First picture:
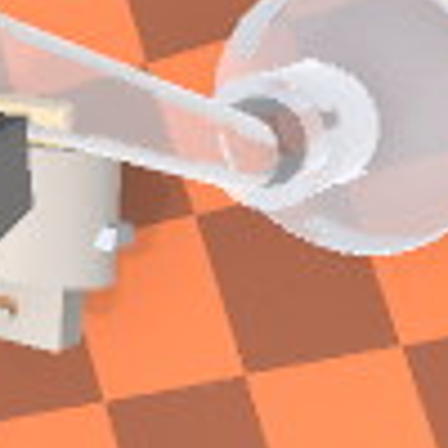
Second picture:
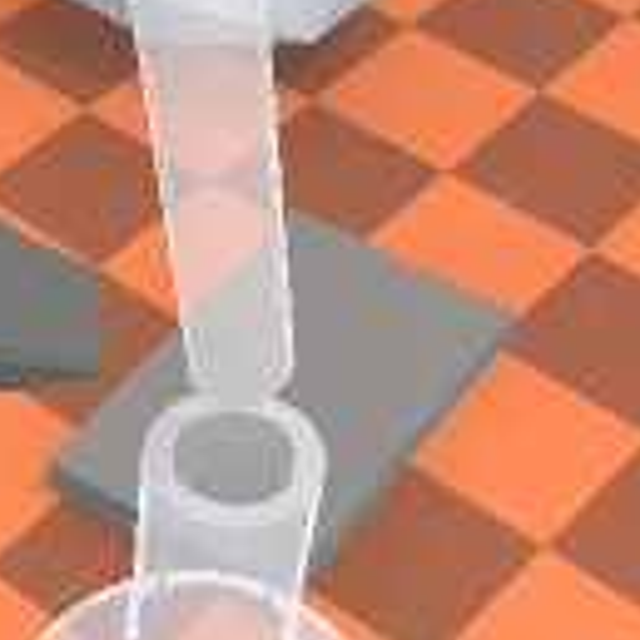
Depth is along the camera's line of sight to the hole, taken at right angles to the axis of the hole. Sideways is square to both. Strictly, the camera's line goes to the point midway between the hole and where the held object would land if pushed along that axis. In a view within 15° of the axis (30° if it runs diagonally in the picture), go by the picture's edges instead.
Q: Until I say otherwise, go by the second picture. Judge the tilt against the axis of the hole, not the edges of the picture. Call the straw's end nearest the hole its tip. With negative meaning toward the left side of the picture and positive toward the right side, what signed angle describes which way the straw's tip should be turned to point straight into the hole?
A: -9°
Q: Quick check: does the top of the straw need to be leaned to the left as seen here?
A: No.
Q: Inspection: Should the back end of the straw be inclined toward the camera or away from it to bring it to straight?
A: The back end should be inclined 7° away from the camera.
